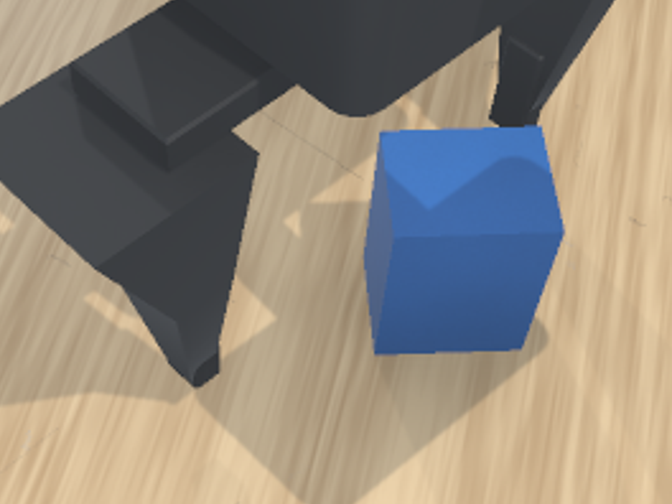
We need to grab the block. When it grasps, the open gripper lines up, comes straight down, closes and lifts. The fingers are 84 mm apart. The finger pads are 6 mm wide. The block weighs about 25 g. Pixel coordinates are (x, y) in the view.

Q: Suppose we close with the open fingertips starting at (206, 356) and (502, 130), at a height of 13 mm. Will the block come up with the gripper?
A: No.
